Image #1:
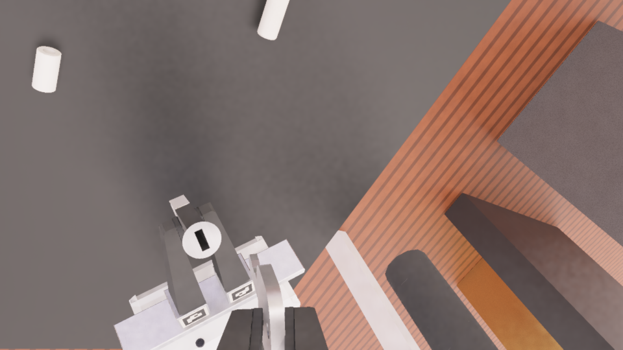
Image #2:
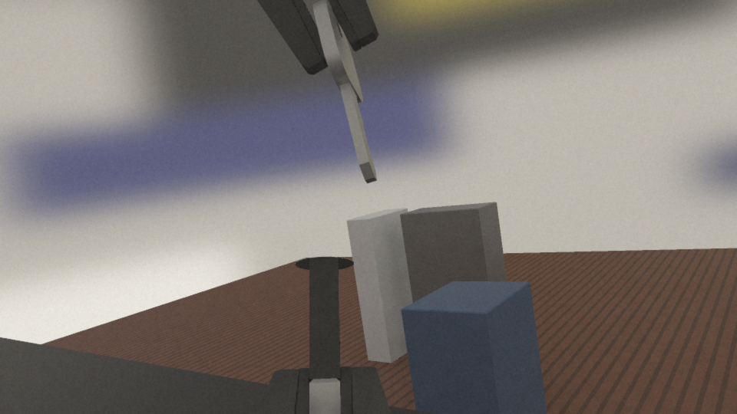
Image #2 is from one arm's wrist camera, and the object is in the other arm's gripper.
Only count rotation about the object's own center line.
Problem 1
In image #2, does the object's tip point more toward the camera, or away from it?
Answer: toward
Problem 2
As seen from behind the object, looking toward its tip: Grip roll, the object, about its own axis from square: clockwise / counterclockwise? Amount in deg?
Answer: counterclockwise, 1°
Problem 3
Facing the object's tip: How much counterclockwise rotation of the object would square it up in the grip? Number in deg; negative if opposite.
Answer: 1
